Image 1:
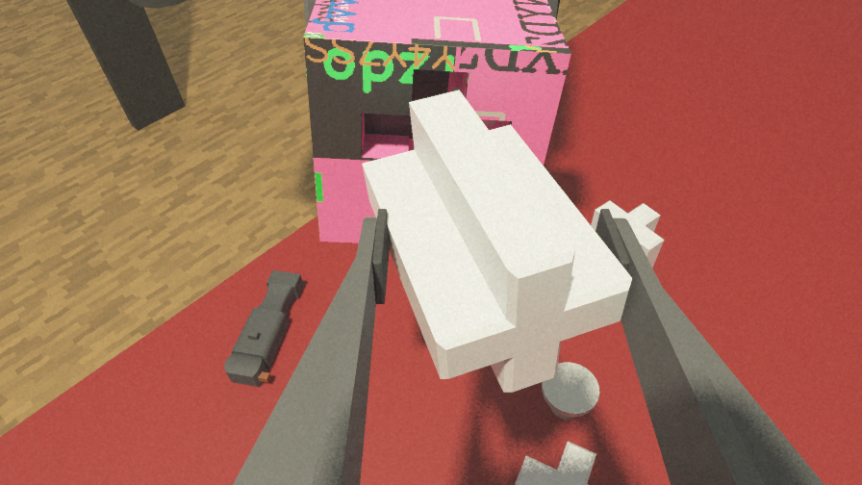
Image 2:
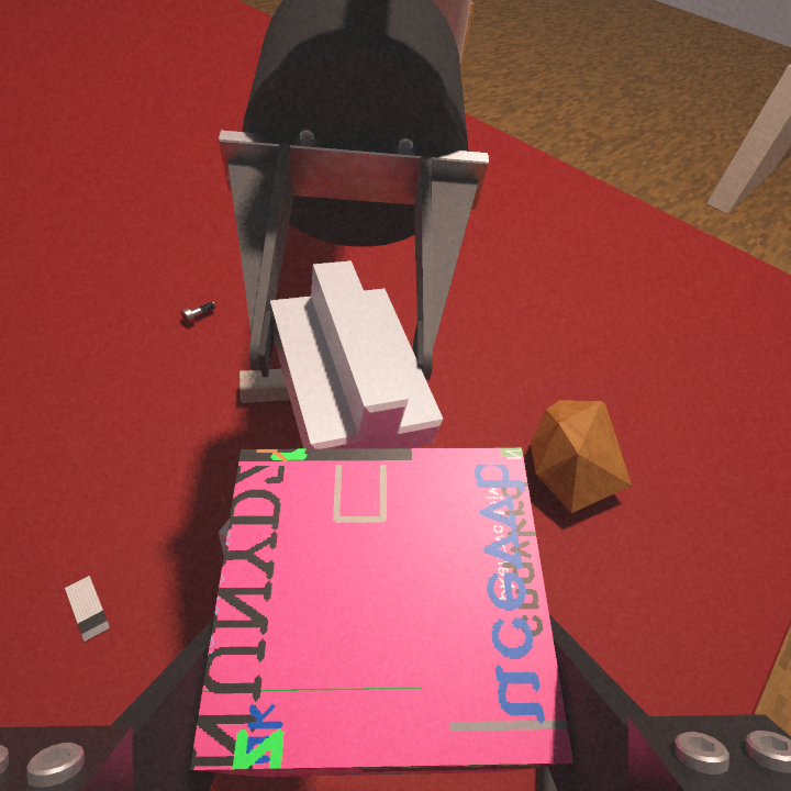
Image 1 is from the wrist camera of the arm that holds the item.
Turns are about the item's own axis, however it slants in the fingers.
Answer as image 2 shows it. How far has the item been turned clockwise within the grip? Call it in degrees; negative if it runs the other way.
4
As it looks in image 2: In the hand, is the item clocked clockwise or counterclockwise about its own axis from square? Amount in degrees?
4 degrees clockwise
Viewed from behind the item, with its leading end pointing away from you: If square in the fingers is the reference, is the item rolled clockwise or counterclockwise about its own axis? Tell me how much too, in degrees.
4 degrees counterclockwise
